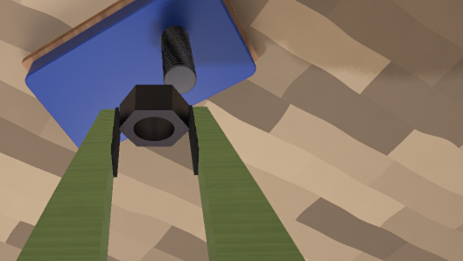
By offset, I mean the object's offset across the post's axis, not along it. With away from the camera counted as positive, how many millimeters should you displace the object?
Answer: 2 mm

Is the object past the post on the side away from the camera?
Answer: No

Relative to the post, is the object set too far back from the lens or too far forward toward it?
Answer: Too far forward toward the lens, 2 mm.

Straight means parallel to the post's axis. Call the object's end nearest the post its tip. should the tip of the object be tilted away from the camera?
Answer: yes

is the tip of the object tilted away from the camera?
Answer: no

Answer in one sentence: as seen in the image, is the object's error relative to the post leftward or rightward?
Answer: Its error is leftward.

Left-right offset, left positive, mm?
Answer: 9 mm

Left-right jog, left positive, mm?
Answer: -9 mm
